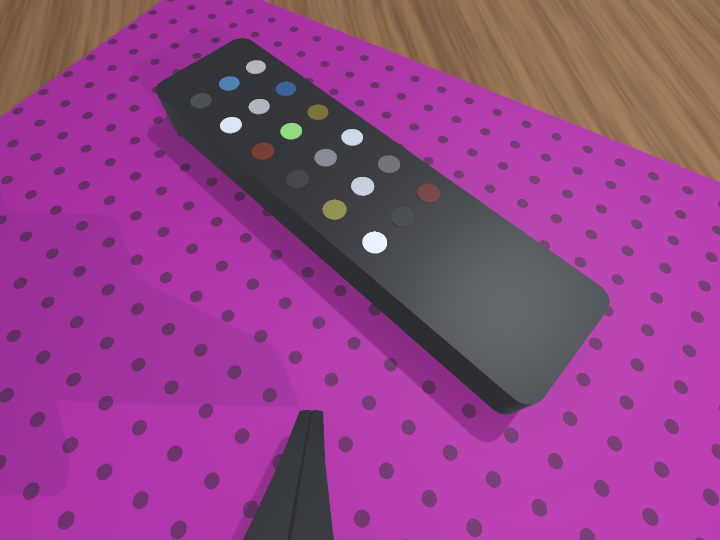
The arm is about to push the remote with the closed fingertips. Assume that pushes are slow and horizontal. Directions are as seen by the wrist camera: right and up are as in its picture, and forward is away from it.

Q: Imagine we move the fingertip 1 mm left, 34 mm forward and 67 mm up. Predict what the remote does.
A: It slides, and turns clockwise by about 10° (seen from above).
